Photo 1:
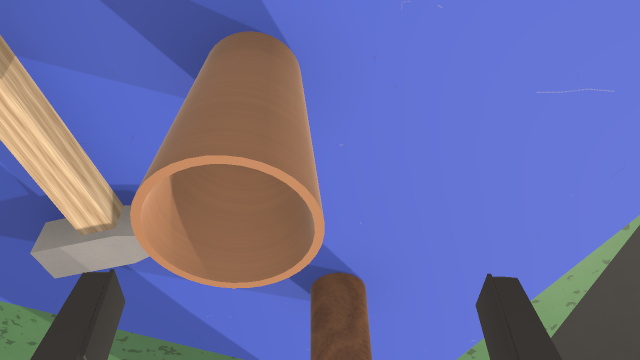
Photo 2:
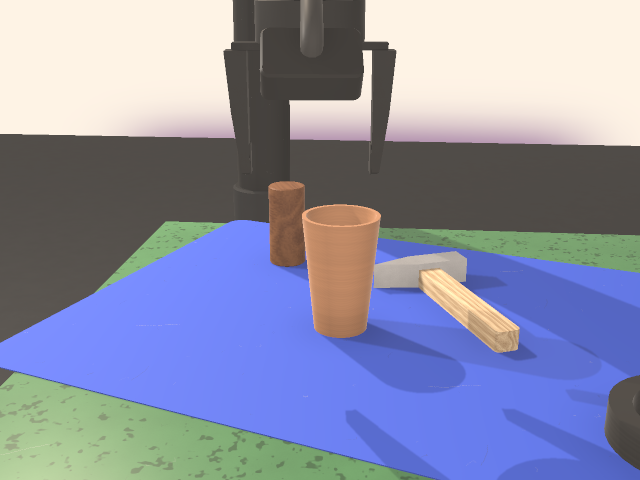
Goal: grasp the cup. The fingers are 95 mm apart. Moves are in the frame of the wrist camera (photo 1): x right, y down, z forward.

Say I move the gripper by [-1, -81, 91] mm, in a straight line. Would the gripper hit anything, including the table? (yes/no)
yes
